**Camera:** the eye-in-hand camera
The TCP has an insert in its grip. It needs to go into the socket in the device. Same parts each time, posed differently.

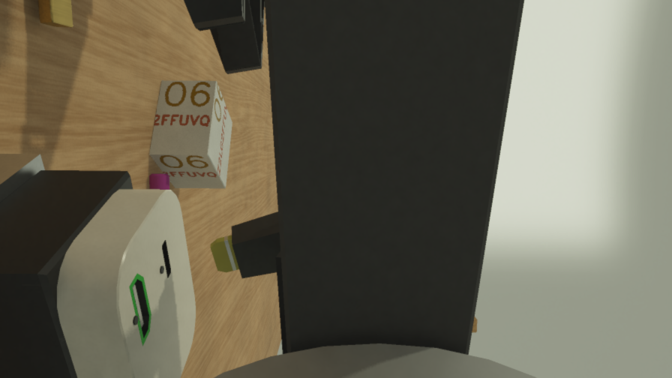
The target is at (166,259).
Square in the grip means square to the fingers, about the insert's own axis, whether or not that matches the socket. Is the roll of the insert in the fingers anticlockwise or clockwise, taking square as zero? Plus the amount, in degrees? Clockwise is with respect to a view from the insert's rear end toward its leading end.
Clockwise, 4.1°
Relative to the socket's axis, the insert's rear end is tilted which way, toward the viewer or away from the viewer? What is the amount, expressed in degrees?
Away, 5.0°
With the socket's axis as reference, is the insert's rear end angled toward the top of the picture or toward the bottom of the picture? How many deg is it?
Up, 14.7°
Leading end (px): (214,257)
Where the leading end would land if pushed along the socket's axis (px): (168,257)
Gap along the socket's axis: 12 mm

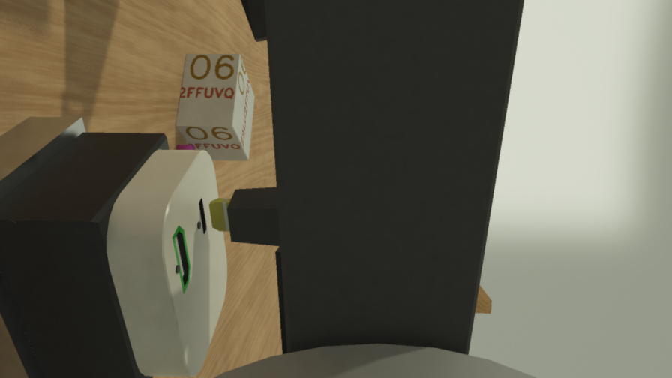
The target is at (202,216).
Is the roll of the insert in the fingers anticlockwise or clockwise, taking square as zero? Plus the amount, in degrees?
Anticlockwise, 2.0°
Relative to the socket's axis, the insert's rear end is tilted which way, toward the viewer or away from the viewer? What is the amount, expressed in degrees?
Toward, 0.1°
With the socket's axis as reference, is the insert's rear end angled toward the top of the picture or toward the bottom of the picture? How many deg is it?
Down, 0.1°
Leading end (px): (211,214)
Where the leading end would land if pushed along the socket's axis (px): (202,214)
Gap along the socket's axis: 2 mm

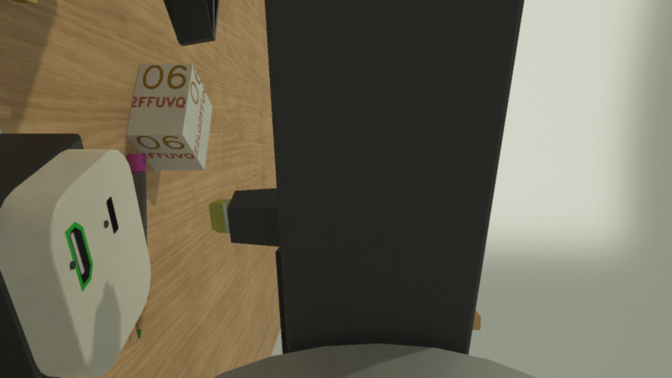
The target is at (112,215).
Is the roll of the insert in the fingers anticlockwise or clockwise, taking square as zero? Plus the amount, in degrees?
0.0°
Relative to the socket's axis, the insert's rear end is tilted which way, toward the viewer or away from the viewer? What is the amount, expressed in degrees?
0.0°
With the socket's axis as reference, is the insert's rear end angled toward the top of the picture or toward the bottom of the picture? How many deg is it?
0.0°
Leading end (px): (211,216)
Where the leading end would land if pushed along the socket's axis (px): (112,215)
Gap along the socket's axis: 27 mm

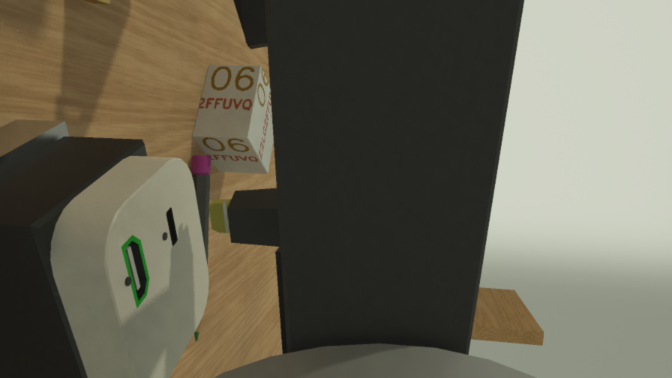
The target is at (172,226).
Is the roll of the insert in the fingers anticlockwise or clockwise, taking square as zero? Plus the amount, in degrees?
0.0°
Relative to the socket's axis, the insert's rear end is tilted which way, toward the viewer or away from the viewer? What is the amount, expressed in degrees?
Away, 6.5°
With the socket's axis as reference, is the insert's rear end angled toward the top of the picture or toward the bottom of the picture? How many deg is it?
Up, 3.0°
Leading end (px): (211,216)
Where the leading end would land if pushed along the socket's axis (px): (184,214)
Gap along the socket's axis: 8 mm

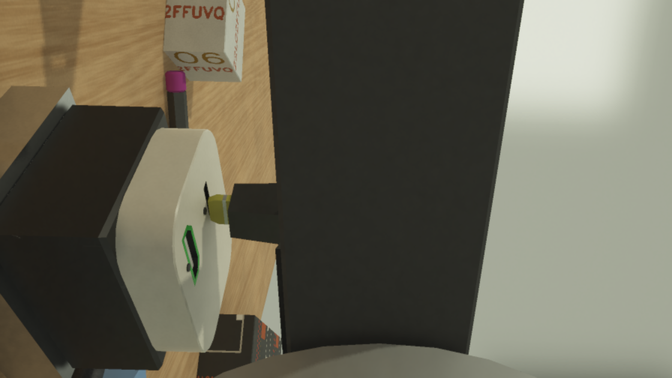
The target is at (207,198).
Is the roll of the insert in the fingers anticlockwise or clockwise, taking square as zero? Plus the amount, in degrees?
Anticlockwise, 17.0°
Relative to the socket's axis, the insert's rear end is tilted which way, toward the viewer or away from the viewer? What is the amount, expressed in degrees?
Away, 2.4°
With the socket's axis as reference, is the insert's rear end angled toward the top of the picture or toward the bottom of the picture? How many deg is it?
Down, 2.5°
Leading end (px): (209,208)
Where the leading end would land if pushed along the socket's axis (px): (208,208)
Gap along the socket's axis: 0 mm

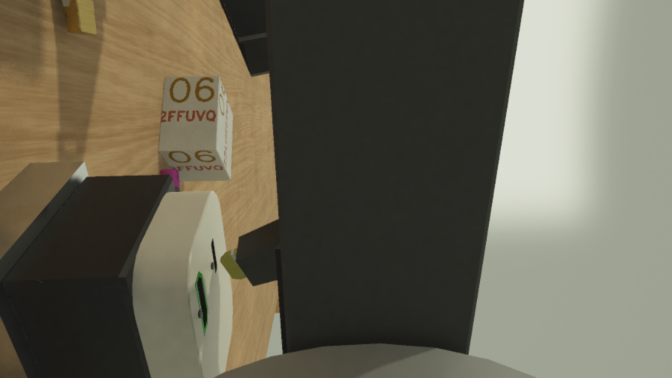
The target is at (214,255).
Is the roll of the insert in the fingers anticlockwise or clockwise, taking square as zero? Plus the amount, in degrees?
Anticlockwise, 7.0°
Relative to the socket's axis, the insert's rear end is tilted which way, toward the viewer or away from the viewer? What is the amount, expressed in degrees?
Toward, 13.8°
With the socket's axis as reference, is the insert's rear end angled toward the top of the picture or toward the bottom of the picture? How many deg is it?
Up, 16.7°
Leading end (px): (226,268)
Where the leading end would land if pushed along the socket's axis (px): (215,268)
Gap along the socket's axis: 3 mm

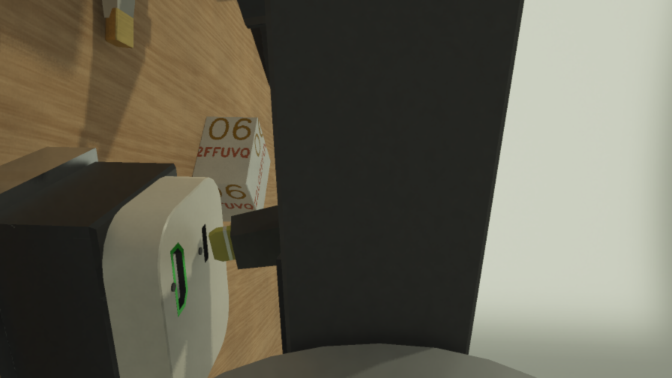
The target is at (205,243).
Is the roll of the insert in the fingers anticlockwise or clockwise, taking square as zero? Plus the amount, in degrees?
Clockwise, 0.5°
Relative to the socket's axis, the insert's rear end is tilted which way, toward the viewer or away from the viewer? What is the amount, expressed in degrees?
Away, 8.7°
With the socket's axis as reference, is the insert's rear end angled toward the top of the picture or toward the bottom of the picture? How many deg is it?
Up, 11.7°
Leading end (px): (211,246)
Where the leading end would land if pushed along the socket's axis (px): (202,245)
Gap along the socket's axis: 2 mm
